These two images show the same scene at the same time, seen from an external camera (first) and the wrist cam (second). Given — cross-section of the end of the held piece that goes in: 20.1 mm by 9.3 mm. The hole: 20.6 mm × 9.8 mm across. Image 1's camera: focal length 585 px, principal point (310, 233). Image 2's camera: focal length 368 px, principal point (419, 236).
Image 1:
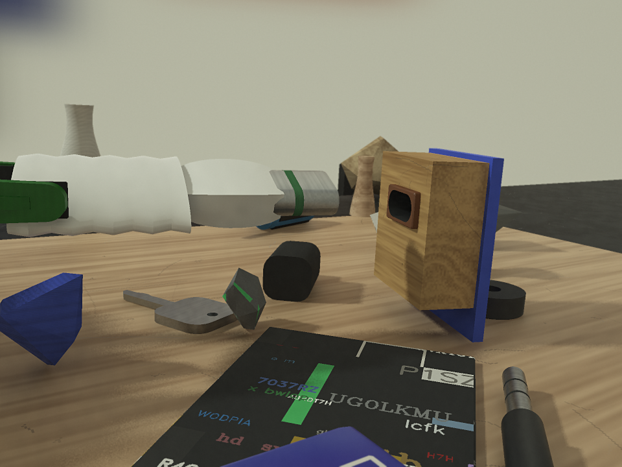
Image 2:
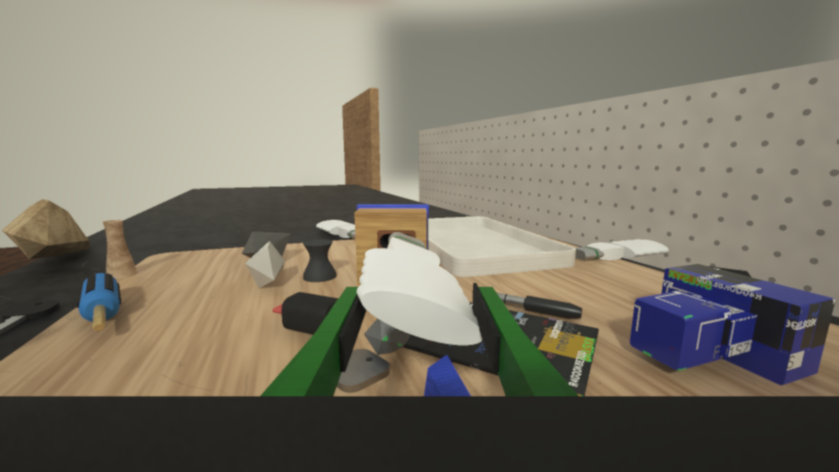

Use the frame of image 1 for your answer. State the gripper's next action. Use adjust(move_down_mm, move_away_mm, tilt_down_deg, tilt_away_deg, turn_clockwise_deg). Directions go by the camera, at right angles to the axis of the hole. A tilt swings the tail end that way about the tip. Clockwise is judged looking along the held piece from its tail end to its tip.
adjust(4.2, 8.1, -1, 5, -22)

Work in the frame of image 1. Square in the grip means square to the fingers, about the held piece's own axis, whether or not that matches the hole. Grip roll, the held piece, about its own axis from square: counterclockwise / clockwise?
Clockwise
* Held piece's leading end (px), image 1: (329, 192)
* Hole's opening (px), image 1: (399, 205)
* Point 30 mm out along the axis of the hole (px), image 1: (318, 204)
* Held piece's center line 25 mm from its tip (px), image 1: (255, 192)
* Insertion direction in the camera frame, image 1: [0.97, 0.00, 0.26]
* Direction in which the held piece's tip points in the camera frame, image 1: [0.94, -0.02, 0.34]
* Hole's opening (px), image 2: (396, 241)
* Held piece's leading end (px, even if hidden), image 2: (406, 243)
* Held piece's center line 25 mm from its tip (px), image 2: (409, 255)
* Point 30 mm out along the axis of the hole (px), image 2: (392, 253)
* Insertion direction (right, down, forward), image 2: [0.00, -0.21, 0.98]
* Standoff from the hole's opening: 28.8 mm
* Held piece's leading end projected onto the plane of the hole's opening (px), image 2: (408, 233)
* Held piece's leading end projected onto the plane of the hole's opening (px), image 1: (409, 193)
